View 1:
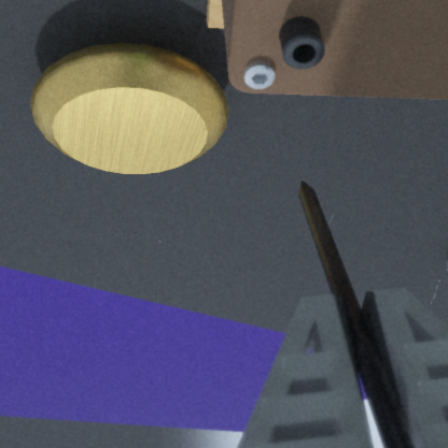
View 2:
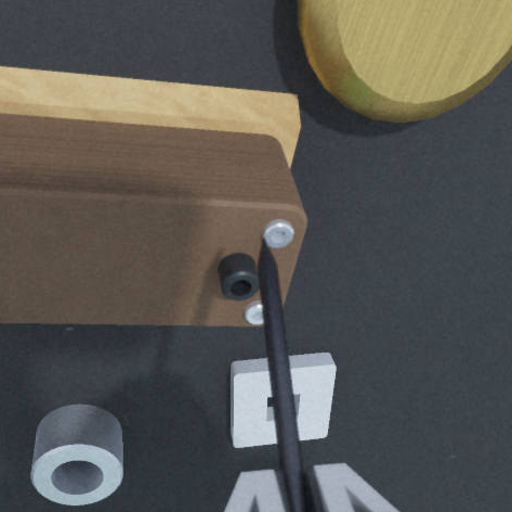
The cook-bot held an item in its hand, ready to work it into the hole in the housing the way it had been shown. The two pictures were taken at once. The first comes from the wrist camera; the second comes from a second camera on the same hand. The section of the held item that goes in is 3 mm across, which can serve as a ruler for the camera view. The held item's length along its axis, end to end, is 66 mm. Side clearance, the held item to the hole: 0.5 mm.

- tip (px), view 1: (302, 181)
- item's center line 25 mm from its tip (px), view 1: (332, 265)
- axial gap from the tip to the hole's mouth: 11.1 mm
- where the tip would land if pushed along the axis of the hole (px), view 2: (252, 196)
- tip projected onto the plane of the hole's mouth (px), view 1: (294, 138)
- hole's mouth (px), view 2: (240, 288)
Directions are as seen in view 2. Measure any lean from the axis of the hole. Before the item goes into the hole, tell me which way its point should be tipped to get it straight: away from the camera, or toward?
Away
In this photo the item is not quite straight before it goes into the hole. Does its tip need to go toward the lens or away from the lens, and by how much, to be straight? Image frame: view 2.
Away from the lens, 19°
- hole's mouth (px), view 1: (304, 53)
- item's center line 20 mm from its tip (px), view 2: (279, 367)
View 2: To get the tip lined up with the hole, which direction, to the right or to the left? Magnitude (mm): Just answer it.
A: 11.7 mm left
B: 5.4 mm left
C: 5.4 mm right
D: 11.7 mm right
B
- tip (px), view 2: (263, 239)
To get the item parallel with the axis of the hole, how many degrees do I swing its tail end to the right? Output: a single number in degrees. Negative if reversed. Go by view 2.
6
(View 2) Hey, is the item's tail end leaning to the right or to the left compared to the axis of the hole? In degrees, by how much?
6° left
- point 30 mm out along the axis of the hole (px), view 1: (336, 189)
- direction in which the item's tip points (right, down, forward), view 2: [-0.09, -0.92, 0.39]
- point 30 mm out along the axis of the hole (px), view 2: (268, 423)
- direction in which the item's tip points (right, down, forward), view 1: [-0.16, -0.44, 0.88]
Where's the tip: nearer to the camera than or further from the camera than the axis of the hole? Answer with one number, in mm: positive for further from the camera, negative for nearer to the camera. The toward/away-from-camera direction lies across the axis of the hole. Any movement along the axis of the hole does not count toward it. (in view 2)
-19.1
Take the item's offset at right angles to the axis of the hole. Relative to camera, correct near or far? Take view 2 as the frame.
Far
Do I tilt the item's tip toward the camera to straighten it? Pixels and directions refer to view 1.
Yes.
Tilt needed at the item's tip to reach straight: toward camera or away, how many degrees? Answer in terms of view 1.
Toward, 20°
